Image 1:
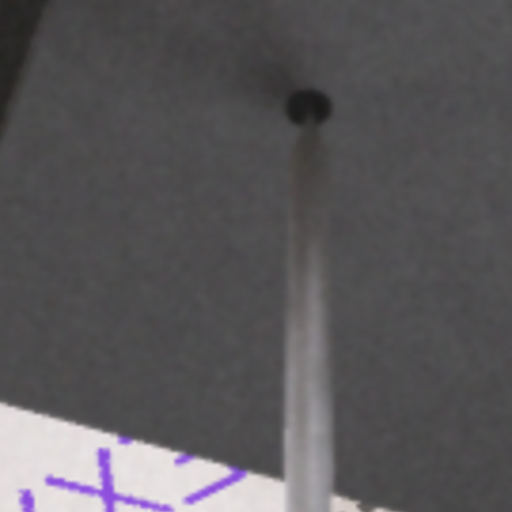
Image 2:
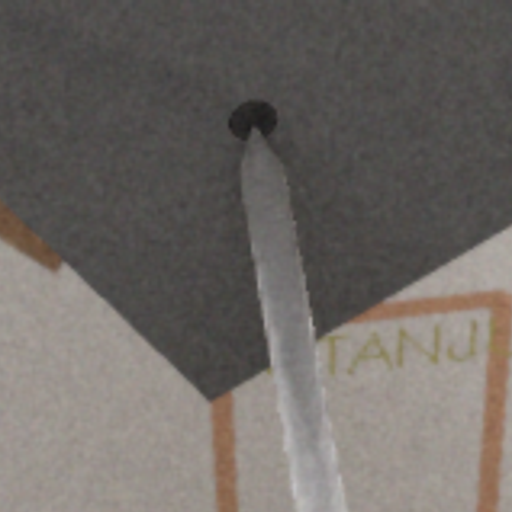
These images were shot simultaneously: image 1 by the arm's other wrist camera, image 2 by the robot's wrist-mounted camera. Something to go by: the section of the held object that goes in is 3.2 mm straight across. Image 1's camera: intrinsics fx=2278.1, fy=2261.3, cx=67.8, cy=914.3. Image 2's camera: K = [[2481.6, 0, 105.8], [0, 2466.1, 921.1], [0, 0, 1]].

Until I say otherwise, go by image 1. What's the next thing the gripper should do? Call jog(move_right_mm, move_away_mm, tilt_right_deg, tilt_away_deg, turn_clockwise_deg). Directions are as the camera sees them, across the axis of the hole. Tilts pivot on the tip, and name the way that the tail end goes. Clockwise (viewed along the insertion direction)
jog(-0.1, 0.0, 0, 0, 0)
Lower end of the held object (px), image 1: [309, 117]
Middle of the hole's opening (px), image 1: [308, 108]
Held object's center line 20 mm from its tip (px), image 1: [309, 300]
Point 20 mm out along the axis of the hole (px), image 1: [307, 290]
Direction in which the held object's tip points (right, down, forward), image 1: [0.06, -0.85, 0.52]
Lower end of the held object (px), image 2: [254, 129]
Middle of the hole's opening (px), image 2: [253, 121]
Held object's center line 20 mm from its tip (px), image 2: [287, 318]
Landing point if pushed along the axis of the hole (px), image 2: [252, 120]
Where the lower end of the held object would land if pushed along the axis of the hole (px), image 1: [309, 108]
